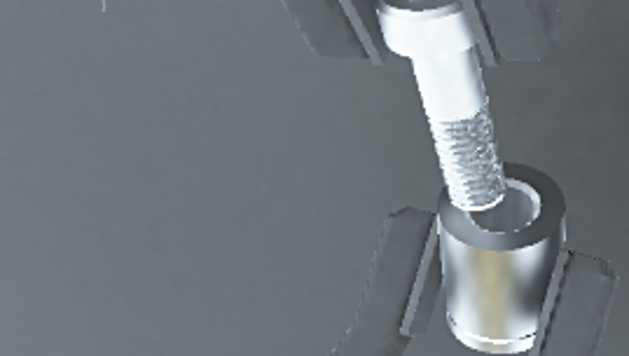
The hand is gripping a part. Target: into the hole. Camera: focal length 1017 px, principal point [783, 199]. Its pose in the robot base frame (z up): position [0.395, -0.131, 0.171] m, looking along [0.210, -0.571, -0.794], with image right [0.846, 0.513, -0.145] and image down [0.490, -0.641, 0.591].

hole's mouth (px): [502, 204]
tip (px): [478, 193]
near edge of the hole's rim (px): [503, 228]
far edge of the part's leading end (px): [478, 175]
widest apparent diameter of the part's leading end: 57 px
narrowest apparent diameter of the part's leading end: 35 px
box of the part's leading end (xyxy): [450, 175, 506, 211]
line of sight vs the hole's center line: 44°
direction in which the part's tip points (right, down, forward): [-0.02, 0.74, 0.68]
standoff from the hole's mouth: 1.5 mm
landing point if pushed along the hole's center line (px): [479, 200]
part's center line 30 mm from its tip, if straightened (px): [470, 16]
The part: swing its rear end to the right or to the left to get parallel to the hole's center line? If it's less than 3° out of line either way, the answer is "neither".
right
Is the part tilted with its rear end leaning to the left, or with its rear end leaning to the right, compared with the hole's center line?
left
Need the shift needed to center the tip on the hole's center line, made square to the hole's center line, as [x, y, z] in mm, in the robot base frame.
[3.0, 1.1, -0.3]
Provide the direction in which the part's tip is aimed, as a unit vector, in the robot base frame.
[0.49, -0.87, -0.10]
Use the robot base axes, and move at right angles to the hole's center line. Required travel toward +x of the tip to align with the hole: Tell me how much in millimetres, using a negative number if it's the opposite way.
3.0
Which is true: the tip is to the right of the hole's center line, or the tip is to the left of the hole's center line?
left
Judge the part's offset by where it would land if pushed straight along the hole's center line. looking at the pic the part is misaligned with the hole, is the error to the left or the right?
to the left
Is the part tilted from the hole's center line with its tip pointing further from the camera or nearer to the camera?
nearer
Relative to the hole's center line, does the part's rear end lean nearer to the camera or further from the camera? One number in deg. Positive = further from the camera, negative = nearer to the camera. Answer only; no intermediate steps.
4
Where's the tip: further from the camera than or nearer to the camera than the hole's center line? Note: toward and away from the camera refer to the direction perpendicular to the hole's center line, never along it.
further
